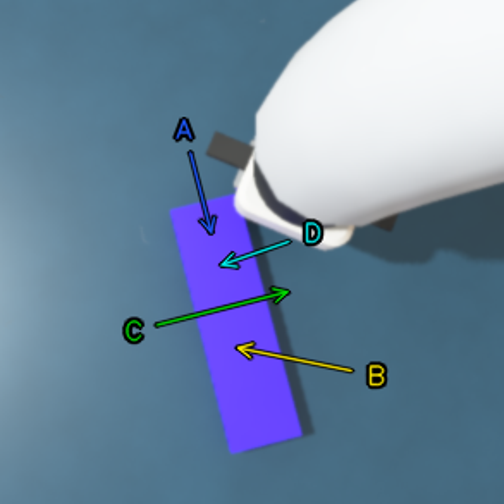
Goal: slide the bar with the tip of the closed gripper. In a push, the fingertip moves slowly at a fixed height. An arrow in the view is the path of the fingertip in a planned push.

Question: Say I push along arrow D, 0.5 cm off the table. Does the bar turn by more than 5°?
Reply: Yes

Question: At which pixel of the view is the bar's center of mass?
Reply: (233, 320)

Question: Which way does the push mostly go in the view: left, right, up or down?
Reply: left

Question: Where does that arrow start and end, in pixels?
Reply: From (289, 241) to (222, 264)
